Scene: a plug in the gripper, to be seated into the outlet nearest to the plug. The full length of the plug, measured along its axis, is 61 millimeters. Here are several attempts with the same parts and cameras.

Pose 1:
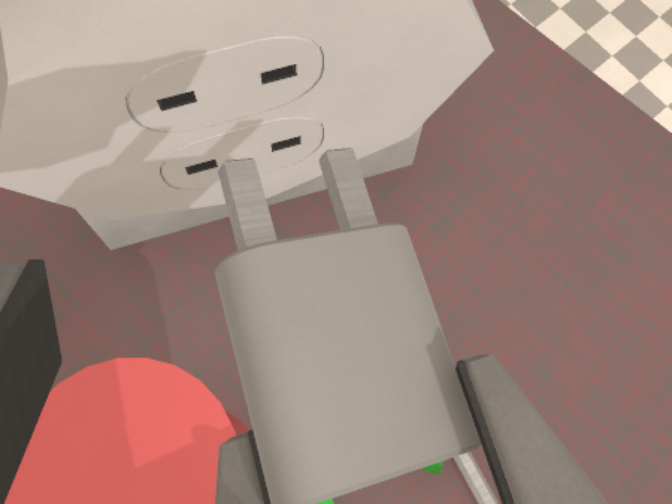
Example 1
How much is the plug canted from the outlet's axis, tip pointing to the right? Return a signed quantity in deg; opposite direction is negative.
0

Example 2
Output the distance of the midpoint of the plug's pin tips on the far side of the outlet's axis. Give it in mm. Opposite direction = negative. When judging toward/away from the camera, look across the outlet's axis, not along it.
-3.2

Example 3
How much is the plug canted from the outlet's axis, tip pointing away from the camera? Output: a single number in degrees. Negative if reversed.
0

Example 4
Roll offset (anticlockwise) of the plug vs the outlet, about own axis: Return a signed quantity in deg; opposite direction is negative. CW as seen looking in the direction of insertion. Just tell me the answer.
-24

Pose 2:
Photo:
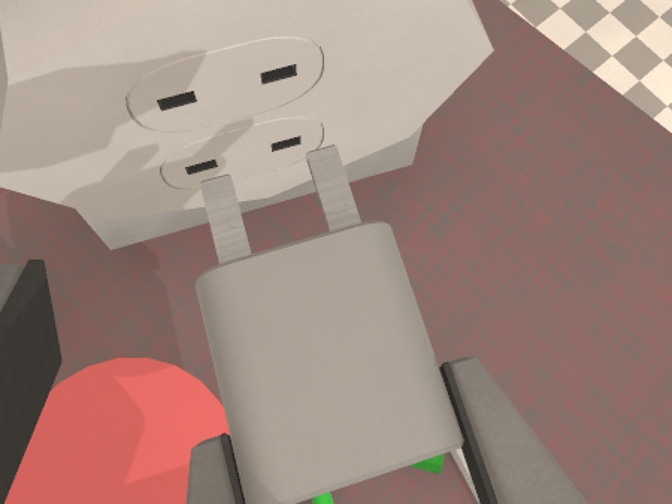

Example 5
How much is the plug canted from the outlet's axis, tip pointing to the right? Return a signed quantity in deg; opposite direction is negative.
0

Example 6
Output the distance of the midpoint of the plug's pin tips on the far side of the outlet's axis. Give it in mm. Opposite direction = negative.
+0.8

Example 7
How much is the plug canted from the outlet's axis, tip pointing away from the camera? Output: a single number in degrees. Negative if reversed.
0

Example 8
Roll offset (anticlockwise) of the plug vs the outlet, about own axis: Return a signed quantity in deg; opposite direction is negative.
0

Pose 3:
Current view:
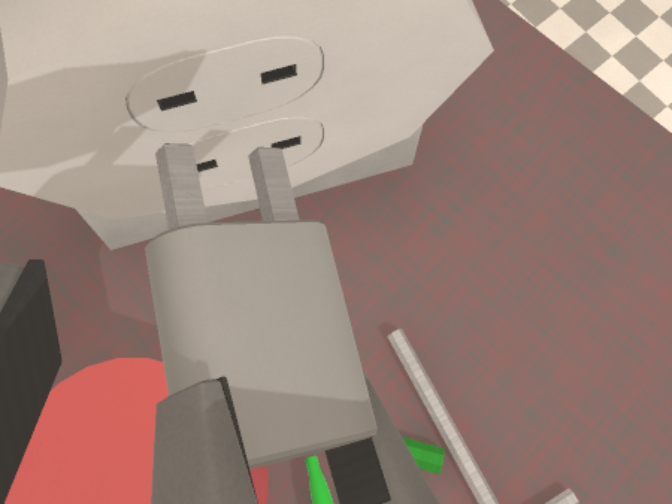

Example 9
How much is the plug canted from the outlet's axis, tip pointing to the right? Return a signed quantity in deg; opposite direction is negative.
+3

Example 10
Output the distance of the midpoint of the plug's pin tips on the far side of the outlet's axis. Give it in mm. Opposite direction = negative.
+3.2

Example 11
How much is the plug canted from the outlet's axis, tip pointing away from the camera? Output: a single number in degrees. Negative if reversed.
-1

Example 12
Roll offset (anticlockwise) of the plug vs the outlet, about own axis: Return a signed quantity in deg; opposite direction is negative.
-36

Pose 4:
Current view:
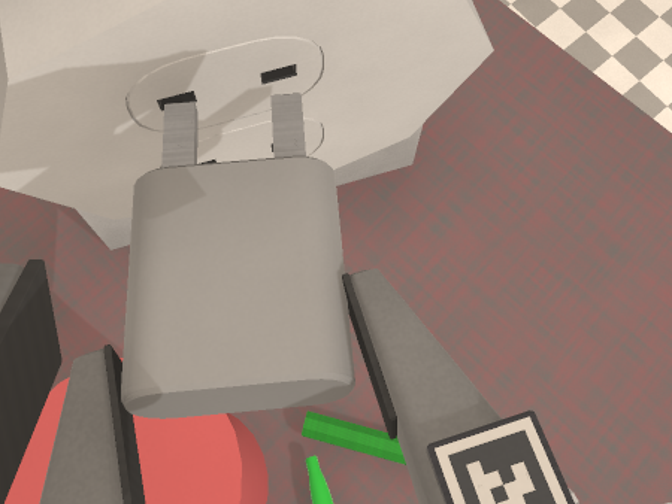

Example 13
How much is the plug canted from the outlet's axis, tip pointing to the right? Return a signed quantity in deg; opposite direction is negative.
+12

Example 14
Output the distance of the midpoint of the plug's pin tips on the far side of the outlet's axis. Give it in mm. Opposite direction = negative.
+0.1

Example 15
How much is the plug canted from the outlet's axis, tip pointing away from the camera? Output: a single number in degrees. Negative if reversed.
+10

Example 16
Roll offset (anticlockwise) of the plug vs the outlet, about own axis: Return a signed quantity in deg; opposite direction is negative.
0

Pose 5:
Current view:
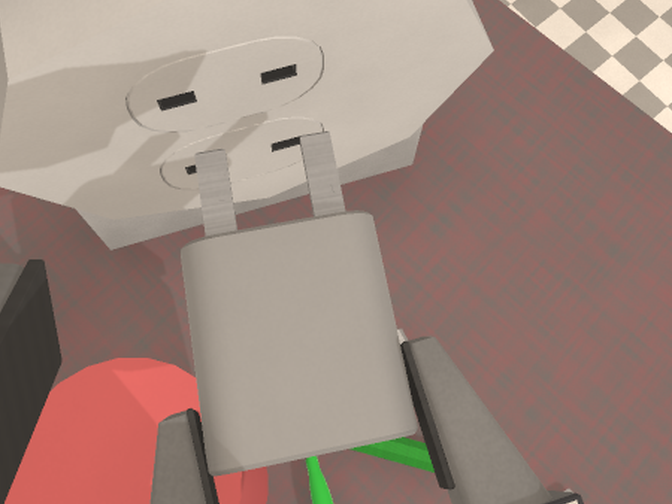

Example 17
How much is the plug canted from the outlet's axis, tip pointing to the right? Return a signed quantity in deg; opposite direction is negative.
+6

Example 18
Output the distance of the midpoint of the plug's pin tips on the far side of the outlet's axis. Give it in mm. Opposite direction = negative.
+4.2

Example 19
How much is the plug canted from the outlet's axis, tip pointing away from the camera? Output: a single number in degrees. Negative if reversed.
-4

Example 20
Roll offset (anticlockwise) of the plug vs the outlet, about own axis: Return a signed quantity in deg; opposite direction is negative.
-1

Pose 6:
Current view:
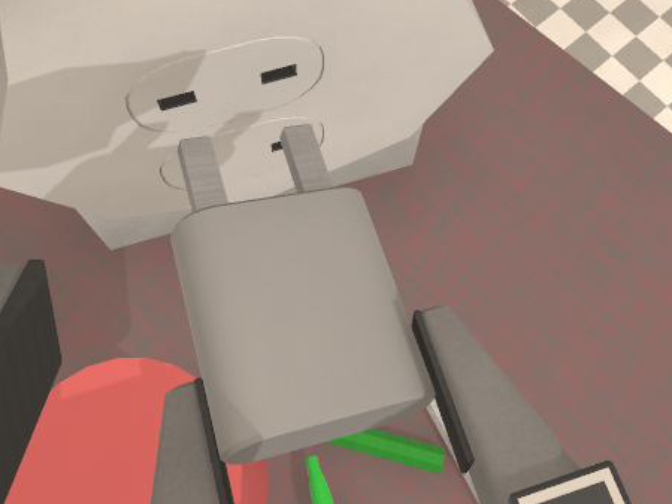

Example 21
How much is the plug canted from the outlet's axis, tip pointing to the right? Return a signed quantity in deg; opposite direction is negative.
-1

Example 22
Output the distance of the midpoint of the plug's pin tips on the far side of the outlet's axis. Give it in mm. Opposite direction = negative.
+2.1

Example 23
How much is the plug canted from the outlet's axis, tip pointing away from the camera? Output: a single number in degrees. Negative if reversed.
+7

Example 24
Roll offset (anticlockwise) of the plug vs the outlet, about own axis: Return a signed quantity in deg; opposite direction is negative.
-17

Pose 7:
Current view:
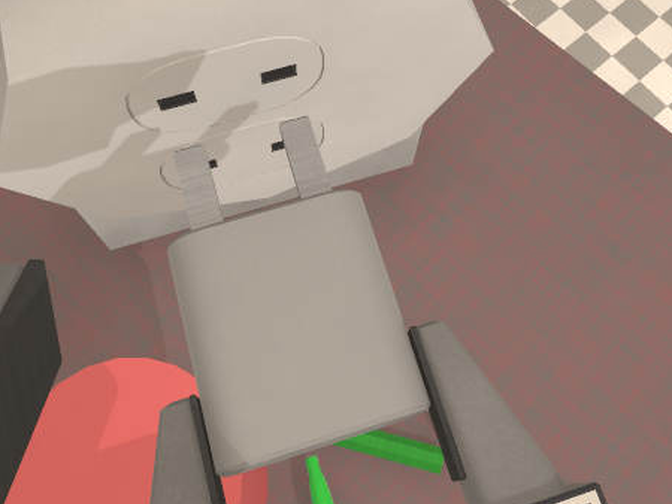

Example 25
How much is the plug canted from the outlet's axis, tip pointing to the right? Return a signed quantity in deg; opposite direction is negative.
0

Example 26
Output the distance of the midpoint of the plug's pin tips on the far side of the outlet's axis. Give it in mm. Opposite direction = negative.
0.0

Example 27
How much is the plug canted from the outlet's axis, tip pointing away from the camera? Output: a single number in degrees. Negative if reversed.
0

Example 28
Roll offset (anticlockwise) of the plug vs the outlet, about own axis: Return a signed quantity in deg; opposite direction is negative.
0

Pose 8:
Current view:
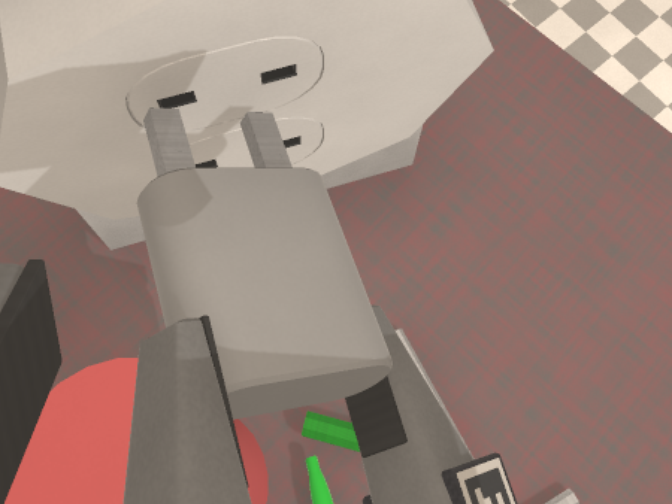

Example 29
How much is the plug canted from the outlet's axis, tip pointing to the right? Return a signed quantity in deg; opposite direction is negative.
-2

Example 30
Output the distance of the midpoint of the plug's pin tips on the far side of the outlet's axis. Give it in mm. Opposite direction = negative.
+2.4

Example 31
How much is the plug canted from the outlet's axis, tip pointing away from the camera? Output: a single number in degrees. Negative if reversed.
+9

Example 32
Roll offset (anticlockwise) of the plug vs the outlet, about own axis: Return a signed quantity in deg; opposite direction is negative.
-32
